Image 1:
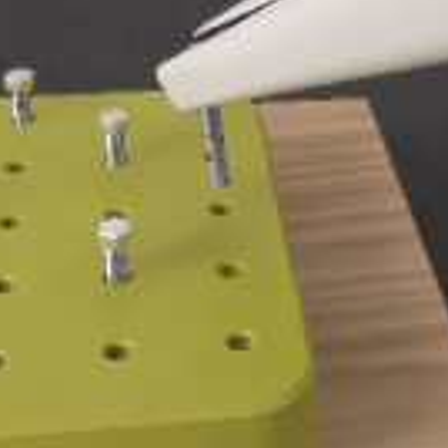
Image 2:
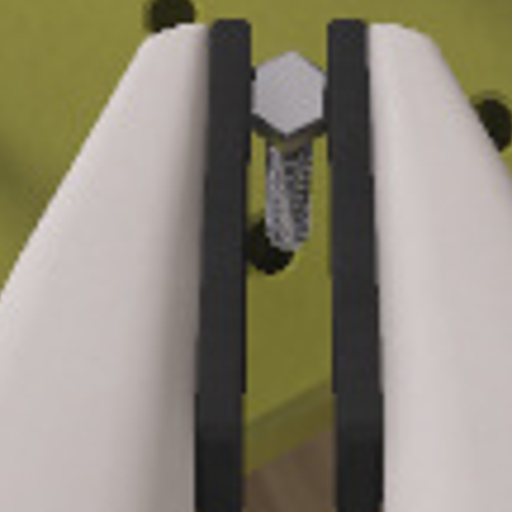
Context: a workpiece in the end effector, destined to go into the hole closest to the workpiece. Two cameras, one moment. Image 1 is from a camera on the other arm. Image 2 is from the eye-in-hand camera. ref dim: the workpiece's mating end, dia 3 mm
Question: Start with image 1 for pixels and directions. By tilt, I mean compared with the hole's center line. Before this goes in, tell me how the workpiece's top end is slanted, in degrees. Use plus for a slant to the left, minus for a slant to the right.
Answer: +7°
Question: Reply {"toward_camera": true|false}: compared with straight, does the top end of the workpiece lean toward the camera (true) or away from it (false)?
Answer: {"toward_camera": false}
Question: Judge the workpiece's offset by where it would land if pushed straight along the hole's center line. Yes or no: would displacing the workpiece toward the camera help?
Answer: Yes
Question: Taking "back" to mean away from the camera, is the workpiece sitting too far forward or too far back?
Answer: too far back
